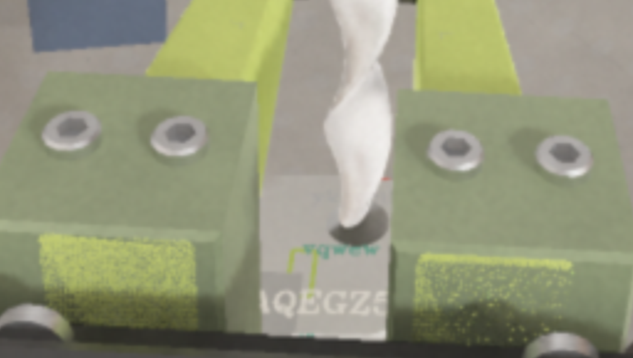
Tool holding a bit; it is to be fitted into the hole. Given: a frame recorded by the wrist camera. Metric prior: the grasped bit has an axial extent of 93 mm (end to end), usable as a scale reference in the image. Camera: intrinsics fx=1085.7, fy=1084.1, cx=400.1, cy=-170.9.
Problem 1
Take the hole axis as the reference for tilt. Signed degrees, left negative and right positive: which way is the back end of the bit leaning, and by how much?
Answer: +3°
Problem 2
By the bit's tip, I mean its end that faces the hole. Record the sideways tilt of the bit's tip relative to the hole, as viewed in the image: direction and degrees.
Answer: Left, 3°
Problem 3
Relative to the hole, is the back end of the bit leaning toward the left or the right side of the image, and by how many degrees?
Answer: Toward the right side, 3 degrees
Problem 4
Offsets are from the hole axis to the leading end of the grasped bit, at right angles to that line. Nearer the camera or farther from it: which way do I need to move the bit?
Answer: Farther from it.
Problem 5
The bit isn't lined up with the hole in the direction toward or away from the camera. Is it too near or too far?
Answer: Too near
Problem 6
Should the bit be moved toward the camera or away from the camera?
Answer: away from the camera
